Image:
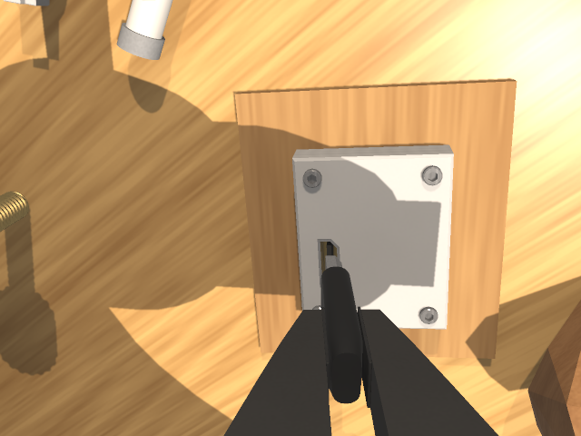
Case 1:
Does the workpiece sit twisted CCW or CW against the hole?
It sits twisted 3° CW.

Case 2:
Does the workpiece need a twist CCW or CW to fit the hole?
It needs a 3° twist CCW.

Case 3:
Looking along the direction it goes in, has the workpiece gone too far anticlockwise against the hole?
No

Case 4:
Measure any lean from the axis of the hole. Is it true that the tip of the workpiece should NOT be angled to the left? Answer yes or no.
yes

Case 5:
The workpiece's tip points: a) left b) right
a

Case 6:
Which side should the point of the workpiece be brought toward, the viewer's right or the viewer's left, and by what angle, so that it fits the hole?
The viewer's right, 7°

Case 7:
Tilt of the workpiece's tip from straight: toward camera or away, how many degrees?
Away, 2°

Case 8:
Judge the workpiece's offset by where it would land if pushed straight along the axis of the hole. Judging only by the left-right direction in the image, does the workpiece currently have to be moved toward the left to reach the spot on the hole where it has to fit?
Yes

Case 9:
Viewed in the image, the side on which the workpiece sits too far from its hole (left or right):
Right

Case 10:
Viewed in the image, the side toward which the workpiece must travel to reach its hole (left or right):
Left
